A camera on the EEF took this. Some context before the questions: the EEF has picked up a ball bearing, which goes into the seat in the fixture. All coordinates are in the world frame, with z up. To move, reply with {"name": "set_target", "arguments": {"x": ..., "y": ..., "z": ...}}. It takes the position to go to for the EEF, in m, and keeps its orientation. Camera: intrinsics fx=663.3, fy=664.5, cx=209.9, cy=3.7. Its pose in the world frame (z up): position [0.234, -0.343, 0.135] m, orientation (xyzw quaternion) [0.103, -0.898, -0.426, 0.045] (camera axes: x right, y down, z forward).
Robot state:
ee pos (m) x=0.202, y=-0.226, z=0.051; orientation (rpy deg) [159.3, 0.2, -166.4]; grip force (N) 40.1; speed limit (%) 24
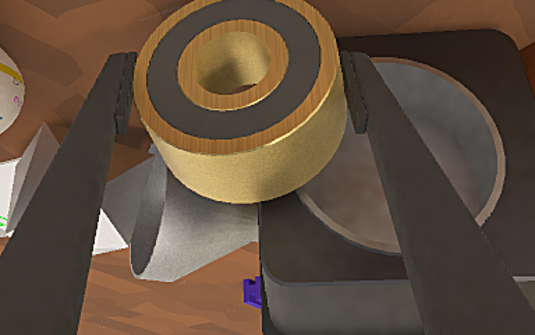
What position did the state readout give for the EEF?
x=0.202, y=-0.226, z=0.051
